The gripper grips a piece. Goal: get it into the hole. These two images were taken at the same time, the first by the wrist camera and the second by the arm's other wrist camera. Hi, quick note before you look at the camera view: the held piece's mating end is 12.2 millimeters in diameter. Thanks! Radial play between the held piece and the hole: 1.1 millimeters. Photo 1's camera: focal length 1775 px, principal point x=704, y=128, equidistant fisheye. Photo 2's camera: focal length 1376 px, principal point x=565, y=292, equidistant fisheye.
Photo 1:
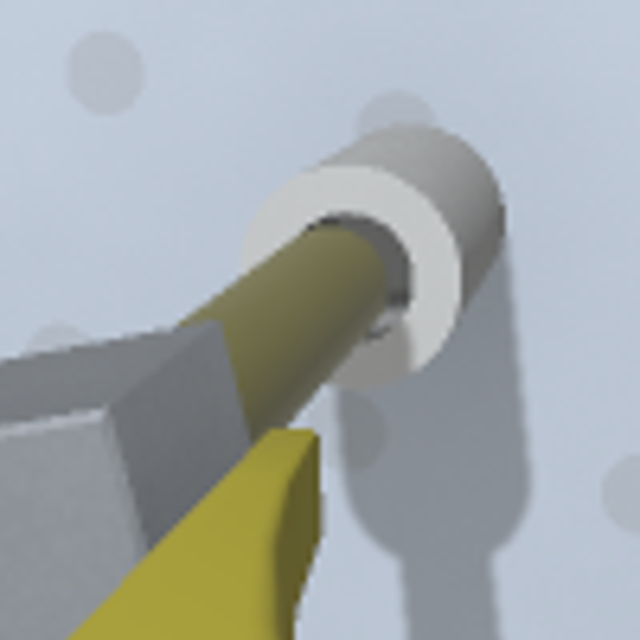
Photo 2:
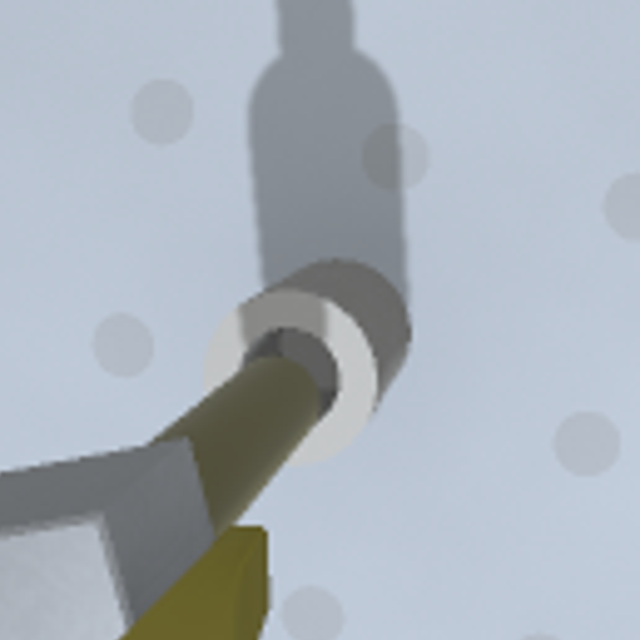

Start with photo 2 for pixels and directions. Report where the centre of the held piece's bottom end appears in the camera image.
x=274, y=401
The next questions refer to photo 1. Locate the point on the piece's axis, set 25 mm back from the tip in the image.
x=272, y=339
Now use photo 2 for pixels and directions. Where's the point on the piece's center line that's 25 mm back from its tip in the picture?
x=229, y=446
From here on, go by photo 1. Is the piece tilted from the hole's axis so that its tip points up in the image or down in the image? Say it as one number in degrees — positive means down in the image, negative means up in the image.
0
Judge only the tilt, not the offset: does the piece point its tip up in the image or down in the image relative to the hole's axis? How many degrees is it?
0°
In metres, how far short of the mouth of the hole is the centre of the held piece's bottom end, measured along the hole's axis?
Can't tell exactly from this far: roughly 0.0020 to 0.0220 m. A closer look would help.
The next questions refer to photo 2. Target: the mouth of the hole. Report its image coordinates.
x=289, y=379
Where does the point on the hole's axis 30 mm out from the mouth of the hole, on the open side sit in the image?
x=238, y=427
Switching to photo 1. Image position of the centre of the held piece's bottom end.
x=329, y=285
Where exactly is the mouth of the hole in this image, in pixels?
x=348, y=278
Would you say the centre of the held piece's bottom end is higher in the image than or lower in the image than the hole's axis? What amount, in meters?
0.0011 m higher
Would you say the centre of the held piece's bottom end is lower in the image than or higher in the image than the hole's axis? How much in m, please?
0.0011 m higher
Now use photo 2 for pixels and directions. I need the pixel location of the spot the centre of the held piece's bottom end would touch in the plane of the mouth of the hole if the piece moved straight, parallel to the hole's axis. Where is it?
x=289, y=387
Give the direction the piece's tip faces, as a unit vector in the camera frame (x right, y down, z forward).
[0.00, -0.13, 0.99]
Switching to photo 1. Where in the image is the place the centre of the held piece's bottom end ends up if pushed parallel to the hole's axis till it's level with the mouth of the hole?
x=348, y=268
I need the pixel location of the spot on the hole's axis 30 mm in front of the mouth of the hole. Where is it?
x=284, y=340
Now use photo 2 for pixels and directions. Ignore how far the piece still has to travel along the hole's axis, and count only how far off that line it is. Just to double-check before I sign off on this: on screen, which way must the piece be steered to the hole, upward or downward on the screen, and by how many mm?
Upward, 1.1 mm
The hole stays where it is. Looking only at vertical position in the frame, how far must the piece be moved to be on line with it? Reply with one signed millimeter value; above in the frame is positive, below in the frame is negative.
+1.1 mm
